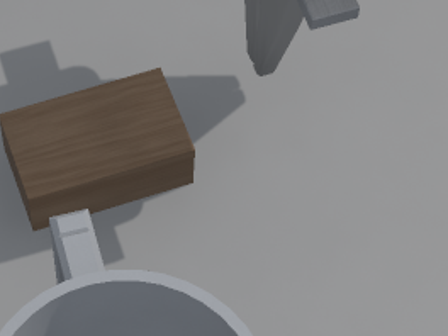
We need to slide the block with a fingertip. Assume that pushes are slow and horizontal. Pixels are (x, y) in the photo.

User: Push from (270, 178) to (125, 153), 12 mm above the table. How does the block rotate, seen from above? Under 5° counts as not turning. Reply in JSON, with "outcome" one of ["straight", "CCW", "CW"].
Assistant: {"outcome": "straight"}
